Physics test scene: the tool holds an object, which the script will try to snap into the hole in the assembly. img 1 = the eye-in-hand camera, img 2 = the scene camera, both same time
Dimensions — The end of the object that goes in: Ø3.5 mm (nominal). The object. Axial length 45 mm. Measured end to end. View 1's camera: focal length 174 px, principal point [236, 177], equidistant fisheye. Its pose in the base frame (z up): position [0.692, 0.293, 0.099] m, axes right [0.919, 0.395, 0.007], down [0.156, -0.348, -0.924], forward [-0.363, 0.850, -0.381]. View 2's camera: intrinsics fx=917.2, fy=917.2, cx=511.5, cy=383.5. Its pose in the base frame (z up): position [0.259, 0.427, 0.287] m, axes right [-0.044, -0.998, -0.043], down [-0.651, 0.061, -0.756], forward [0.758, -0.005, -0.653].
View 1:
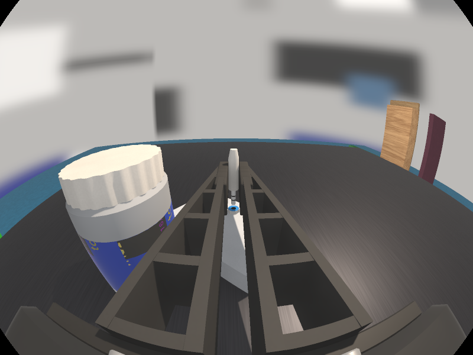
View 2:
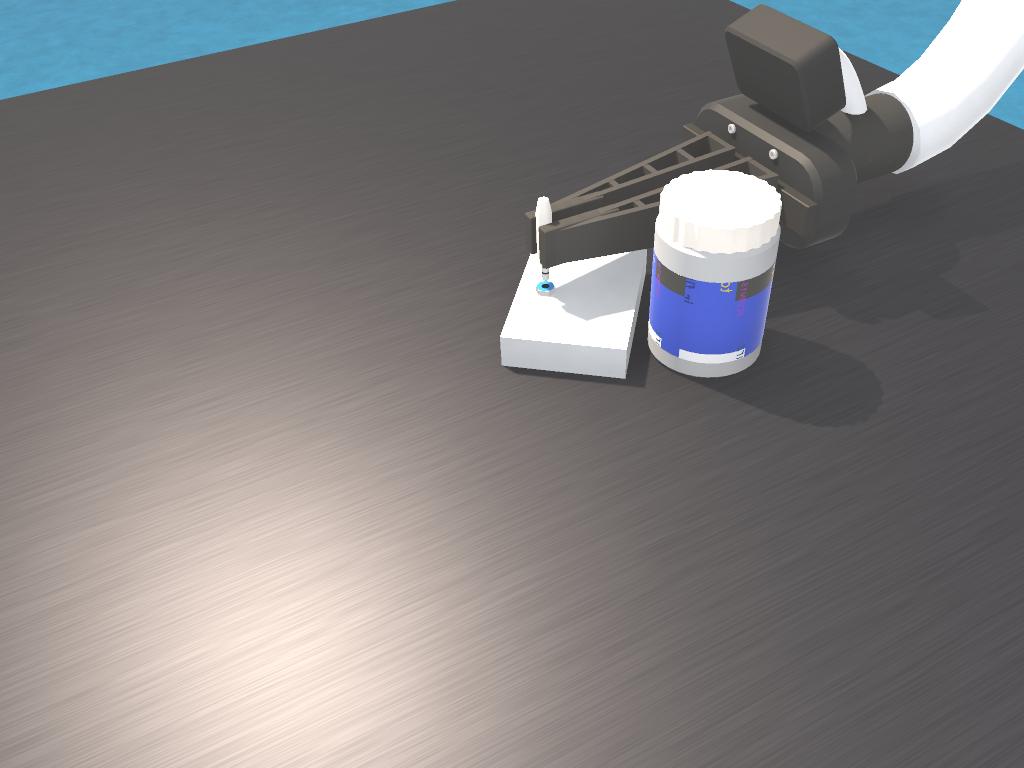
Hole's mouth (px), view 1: [233, 208]
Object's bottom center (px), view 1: [233, 204]
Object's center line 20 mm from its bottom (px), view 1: [233, 181]
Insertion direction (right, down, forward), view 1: [-0.01, 0.92, 0.38]
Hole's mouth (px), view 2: [545, 286]
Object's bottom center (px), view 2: [545, 279]
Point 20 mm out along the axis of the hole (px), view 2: [544, 252]
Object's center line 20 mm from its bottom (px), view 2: [544, 245]
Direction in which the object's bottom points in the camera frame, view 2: [0.05, 0.76, 0.65]
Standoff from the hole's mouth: 4.0 mm
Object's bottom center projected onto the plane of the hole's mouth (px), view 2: [545, 286]
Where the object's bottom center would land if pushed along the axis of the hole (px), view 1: [233, 208]

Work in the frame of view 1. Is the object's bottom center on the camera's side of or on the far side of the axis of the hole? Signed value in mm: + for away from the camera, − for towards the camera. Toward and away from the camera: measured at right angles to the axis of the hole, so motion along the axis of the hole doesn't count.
-0.3
